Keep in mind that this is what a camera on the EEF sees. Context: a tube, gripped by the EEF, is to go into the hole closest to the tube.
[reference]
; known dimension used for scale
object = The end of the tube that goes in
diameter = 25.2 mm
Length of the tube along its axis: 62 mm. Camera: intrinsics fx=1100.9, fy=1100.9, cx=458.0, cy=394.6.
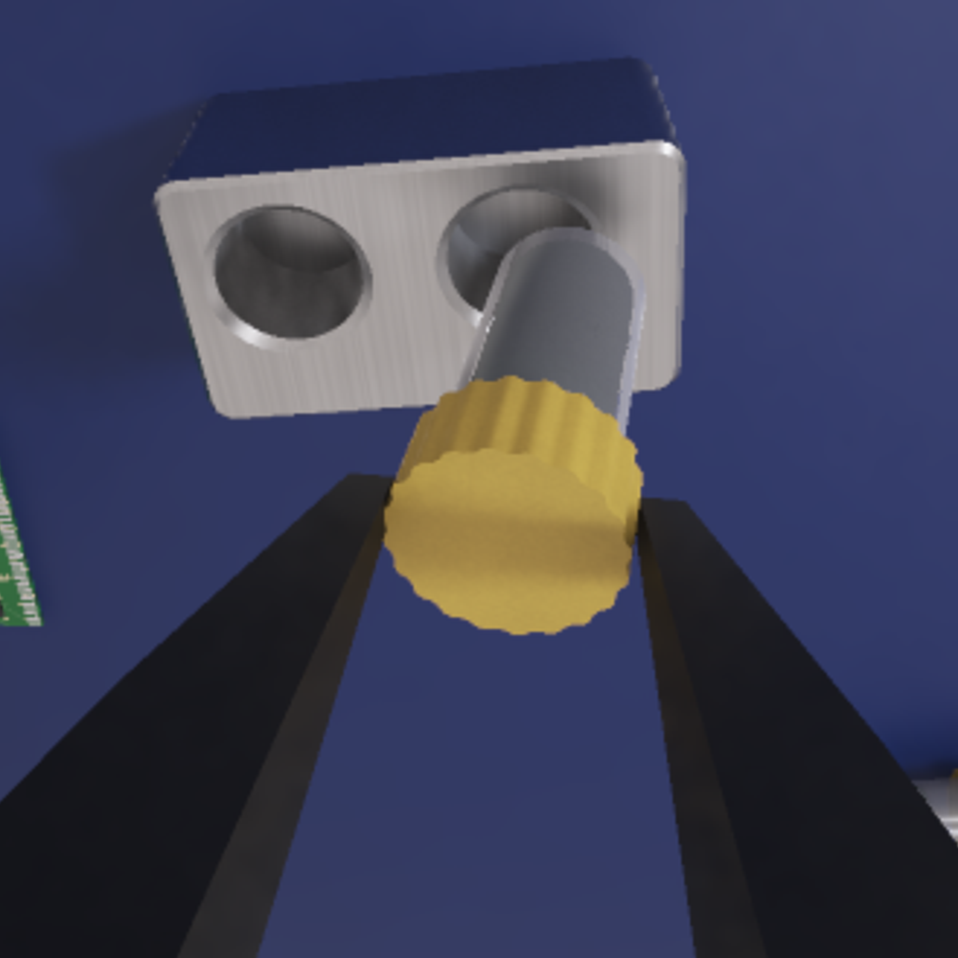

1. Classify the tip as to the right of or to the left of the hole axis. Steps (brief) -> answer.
Tip at [570, 291], hole at [522, 264]
Gap along the axis ≈ 13.6 mm
Pushed straight in, it lands at [565, 251]
Its miss has a component of 43.6 px to the right
Scale that way ≈ 5.62 px/mm
Offset = 43.6 / 5.62 = 7.8 mm
Answer: Right
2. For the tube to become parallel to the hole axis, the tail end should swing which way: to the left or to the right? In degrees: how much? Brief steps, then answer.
Tip at [570, 291]
50 mm back along its center line: [520, 484]
If it were straight, that would be at [595, 487]
The difference has a component of 74.1 px to the left
At about 7.61 px/mm, that's 74.1 / 7.61 = 9.7 mm
Its tail end leans asin(9.7 / 50) = 11° that way, so its tip points to the right
Answer: Right, 11 deg
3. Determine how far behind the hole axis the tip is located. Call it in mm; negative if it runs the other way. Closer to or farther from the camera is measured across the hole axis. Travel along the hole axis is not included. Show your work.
Tip at [570, 291], hole at [522, 264]
Gap along the axis ≈ 13.6 mm
Pushed straight in, it lands at [565, 251]
Its miss has a component of 8.5 px toward the viewer
Scale that way ≈ 4.91 px/mm
Offset = 8.5 / 4.91 = 1.7 mm
Answer: -1.7
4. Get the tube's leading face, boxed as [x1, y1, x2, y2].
[504, 231, 637, 347]
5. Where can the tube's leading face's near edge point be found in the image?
[565, 230]
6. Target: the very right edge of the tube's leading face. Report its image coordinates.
[638, 291]
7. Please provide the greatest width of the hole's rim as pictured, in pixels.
152 px
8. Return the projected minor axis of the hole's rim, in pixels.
132 px
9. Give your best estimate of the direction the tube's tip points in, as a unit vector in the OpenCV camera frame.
[0.21, -0.59, 0.78]
